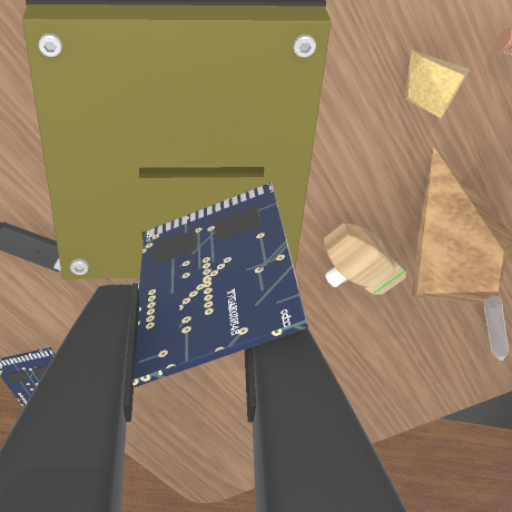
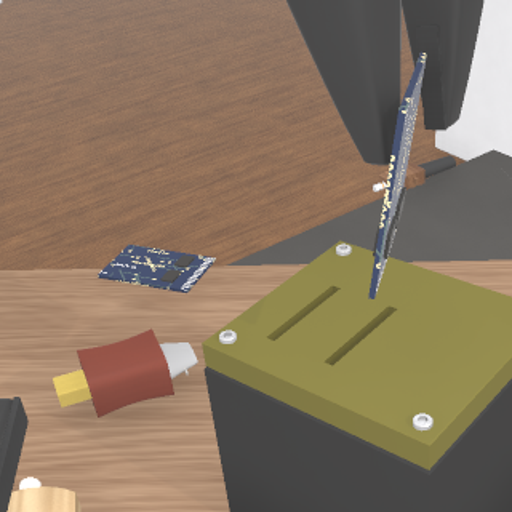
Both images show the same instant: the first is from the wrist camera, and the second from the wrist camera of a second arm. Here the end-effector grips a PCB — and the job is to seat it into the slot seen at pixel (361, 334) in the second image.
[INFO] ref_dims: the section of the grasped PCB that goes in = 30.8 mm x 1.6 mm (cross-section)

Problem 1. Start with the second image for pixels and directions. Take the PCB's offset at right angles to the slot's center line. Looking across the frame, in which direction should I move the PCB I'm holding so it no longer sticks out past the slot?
To the left.
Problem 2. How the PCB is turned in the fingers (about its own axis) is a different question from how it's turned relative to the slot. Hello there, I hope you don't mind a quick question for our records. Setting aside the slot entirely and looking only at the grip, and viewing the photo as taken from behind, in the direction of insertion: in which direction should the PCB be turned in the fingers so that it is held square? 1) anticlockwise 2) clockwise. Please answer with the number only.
2
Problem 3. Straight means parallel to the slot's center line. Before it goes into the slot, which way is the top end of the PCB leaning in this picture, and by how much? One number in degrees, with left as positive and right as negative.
-8.5°
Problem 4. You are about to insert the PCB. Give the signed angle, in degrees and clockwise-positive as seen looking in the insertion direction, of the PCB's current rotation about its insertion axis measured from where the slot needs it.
-23.9°
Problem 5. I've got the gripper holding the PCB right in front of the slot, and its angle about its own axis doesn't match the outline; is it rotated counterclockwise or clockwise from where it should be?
It's rotated 23.9° counterclockwise from where it should be.
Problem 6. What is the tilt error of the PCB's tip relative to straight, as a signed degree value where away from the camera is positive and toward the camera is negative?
+4.4°
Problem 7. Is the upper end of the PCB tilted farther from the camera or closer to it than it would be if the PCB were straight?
closer
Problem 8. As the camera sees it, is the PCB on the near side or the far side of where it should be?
the near side
